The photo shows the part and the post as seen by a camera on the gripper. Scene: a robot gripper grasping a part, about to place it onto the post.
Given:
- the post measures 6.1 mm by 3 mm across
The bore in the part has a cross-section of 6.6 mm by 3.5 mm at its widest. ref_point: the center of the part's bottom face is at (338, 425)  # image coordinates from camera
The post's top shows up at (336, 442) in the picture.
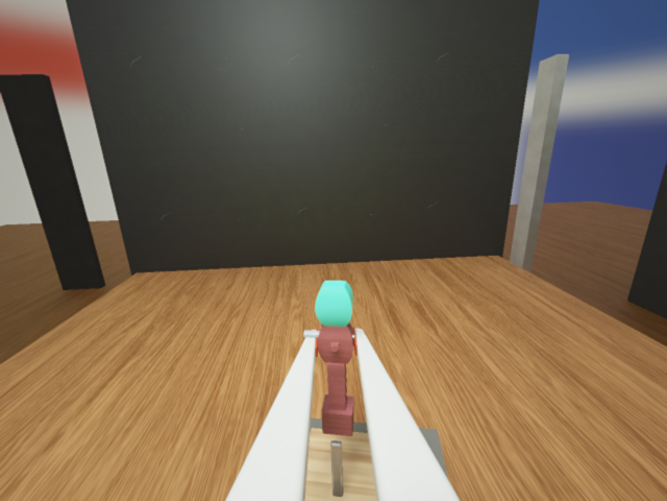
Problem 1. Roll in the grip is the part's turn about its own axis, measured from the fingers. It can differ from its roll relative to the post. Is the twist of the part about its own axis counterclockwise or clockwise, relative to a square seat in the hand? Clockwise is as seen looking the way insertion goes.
Clockwise
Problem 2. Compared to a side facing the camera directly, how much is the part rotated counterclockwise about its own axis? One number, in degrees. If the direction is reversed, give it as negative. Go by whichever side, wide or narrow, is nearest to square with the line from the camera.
-8
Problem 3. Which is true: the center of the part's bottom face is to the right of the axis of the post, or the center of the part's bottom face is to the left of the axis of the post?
Right
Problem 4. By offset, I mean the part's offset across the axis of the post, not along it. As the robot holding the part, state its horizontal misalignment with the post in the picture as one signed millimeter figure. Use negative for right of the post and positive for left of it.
-1.5 mm
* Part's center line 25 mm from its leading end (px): (337, 385)
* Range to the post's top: 19.0 cm
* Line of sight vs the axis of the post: 40°
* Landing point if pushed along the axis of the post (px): (339, 442)
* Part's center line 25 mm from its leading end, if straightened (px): (337, 385)
